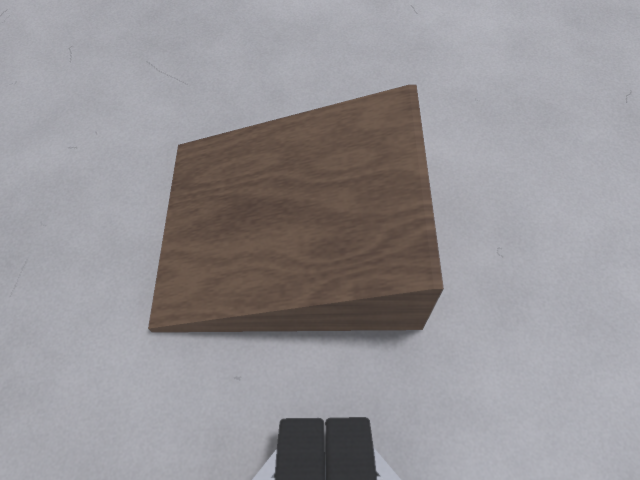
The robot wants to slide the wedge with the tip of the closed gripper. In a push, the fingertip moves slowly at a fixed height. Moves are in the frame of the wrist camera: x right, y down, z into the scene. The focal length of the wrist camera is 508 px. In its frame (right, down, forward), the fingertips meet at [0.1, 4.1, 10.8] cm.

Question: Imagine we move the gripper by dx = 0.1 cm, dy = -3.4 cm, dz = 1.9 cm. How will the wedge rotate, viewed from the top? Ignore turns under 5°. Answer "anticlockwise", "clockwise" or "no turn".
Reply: no turn

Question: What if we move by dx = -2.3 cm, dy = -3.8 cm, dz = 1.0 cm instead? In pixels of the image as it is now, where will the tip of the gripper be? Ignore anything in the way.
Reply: [226, 251]
